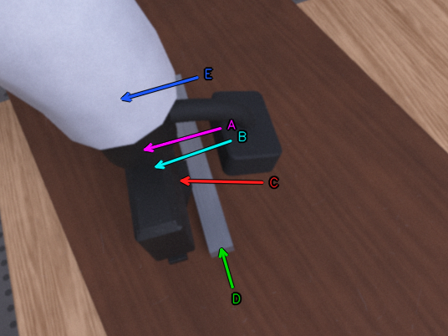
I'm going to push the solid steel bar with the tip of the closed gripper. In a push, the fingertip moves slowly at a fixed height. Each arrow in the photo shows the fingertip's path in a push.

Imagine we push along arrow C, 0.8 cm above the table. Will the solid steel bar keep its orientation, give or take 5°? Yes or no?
No

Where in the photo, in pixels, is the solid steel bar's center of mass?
(194, 155)

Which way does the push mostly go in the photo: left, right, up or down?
left
